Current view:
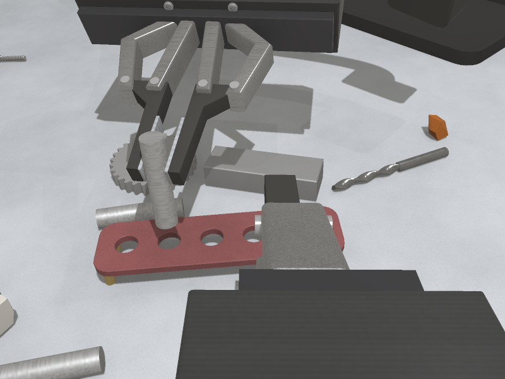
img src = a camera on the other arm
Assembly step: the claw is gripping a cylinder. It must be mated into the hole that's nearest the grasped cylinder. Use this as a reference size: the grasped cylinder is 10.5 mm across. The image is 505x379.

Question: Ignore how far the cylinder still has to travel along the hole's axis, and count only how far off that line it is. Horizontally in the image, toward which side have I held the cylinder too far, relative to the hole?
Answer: The right.
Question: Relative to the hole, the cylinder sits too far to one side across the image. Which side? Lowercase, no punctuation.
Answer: right
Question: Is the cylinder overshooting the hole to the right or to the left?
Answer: right
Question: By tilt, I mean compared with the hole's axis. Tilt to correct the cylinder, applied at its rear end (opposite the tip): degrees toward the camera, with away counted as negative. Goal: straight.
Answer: 4°
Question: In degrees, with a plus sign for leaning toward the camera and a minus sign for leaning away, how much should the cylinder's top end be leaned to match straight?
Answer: +4°
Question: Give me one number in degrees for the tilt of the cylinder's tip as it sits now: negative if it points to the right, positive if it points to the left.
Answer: +2°
